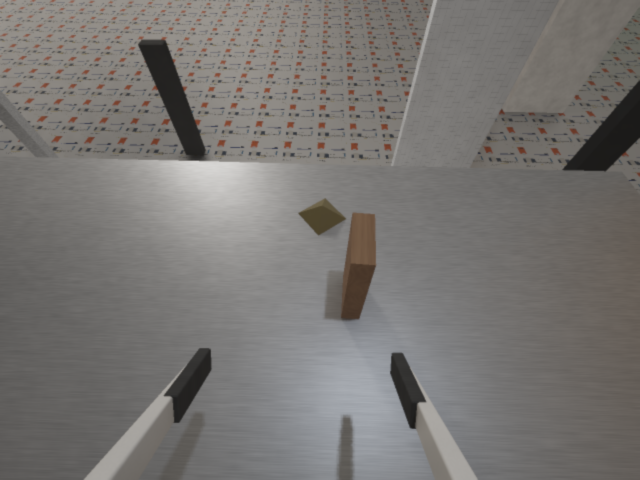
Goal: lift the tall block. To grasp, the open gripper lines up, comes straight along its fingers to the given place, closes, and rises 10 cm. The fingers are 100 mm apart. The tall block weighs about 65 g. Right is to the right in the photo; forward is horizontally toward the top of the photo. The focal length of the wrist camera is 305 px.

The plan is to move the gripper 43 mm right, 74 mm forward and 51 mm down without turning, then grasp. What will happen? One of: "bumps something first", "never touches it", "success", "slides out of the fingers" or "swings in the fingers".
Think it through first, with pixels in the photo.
Open fingertips: (299, 282) and (418, 284)
Their height above the table: 81 mm
Way in: clear.
The fingers overlap it by 6 mm from their tips.
Width at the pads: 18 mm
Once gripped, the pads press on it head-on.
Weight: about 65 g
Center of mass: (356, 271)
The pads can hold that.
Answer: success

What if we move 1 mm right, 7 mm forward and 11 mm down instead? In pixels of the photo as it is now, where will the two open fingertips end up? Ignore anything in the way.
(221, 350) and (387, 354)

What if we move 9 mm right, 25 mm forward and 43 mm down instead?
(248, 337) and (386, 341)

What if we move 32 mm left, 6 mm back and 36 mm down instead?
(176, 382) and (331, 385)

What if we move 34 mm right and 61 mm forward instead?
(280, 265) and (429, 268)

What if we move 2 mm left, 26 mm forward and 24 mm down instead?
(227, 327) and (375, 330)

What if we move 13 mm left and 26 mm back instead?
(176, 412) and (372, 417)

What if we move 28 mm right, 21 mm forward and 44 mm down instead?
(274, 343) and (413, 346)
